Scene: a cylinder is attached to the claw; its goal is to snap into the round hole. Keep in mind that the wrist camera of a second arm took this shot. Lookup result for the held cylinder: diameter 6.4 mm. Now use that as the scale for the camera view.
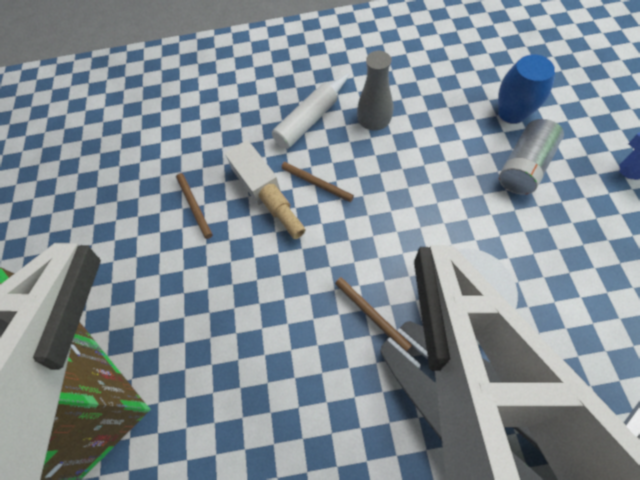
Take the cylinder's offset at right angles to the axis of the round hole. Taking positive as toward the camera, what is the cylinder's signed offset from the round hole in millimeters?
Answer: -3.4 mm
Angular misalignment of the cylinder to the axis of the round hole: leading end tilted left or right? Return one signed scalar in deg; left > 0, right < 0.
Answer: 8
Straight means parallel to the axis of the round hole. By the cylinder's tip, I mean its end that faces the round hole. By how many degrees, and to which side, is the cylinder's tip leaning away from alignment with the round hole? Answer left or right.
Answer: 8 degrees, left
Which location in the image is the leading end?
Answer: x=338, y=280
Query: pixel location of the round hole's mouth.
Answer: x=299, y=234
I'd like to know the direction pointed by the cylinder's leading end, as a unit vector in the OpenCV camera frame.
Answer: [-0.68, -0.64, 0.36]
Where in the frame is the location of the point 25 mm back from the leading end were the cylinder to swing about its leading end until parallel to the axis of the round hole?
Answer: x=361, y=311
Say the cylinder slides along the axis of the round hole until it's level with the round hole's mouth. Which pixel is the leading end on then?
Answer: x=302, y=234
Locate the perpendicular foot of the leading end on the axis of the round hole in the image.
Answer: x=335, y=280
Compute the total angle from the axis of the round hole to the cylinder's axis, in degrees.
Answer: 8
